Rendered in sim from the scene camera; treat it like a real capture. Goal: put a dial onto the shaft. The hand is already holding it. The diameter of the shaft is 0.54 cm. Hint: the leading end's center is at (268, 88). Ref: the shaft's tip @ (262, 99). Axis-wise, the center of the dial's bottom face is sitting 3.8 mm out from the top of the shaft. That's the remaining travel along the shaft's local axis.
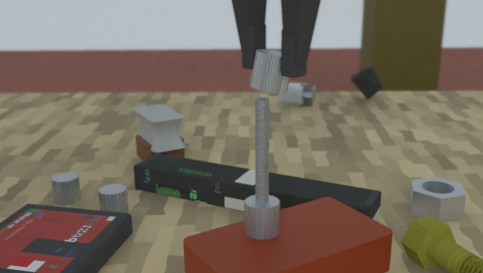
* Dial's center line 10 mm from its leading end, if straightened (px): (268, 63)
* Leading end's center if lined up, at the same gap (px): (262, 89)
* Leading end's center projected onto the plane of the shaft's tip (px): (268, 97)
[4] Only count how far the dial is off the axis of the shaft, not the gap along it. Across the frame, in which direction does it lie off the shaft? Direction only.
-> right
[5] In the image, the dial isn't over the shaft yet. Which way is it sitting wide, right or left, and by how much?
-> Right, 2.5 mm
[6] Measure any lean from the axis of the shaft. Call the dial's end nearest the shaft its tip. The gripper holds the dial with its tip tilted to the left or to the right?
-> The tip is tilted to the left.
